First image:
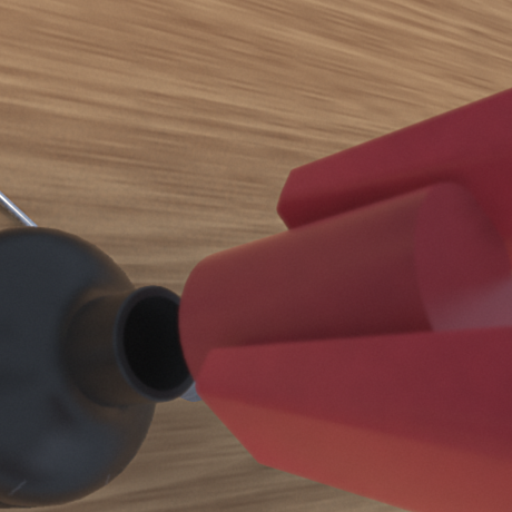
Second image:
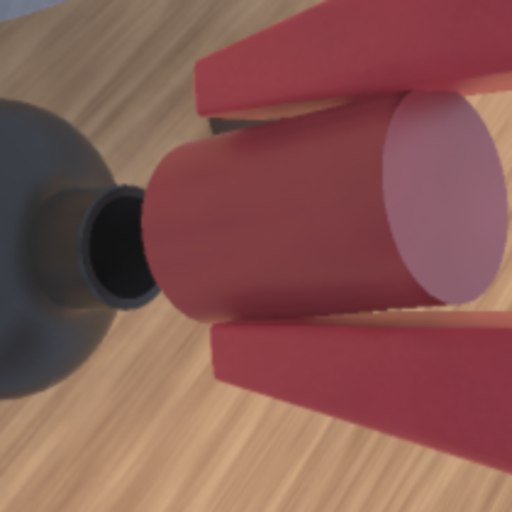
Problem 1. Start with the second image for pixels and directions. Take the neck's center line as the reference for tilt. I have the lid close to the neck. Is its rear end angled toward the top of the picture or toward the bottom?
Top
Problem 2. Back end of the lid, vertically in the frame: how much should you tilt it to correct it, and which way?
5°, down
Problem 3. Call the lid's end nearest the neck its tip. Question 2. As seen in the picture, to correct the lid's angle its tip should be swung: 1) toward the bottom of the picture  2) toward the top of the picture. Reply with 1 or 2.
2
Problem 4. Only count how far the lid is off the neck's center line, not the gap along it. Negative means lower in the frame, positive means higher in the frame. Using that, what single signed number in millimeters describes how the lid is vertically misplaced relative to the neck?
+1.5 mm
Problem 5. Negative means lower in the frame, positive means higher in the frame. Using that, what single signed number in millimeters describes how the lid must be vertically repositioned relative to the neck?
-1.5 mm
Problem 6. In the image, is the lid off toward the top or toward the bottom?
Top
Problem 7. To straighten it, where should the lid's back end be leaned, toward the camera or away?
It should be leaned toward the camera.
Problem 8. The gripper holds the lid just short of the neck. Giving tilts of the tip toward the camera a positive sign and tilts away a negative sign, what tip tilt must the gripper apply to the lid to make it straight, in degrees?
-2°
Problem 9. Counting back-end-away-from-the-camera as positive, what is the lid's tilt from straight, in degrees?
2 degrees
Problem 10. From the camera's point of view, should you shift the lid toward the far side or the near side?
The near side
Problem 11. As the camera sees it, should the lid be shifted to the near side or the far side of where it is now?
the near side
